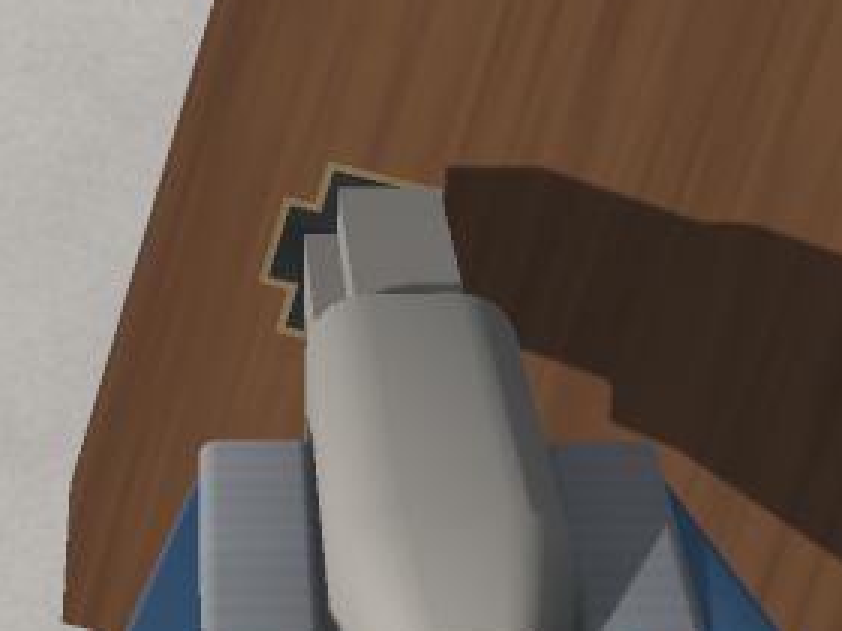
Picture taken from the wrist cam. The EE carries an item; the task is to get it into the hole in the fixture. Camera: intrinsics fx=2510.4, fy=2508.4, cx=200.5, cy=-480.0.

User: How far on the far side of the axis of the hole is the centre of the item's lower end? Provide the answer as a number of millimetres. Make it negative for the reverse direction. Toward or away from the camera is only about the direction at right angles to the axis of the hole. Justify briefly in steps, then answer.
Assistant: Tip at (386, 266), hole at (359, 260)
Gap along the axis ≈ 8.4 mm
Pushed straight in, it lands at (376, 204)
Its miss has a component of 53.8 px nearer to the camera
Scale that way ≈ 13.16 px/mm
Offset = 53.8 / 13.16 = 4.1 mm
Final answer: -4.1

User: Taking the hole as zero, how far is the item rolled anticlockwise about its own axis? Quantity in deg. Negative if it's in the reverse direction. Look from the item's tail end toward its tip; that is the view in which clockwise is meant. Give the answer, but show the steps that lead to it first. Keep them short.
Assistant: Across its tip, its midline runs from (319, 267) to (453, 265)
Matched to the hole, that would run from (322, 251) to (450, 282)
So it's rolled about 15° anticlockwise
Final answer: 15
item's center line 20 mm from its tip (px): (418, 442)
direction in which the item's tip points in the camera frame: [-0.02, -0.22, 0.98]
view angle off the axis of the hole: 30°
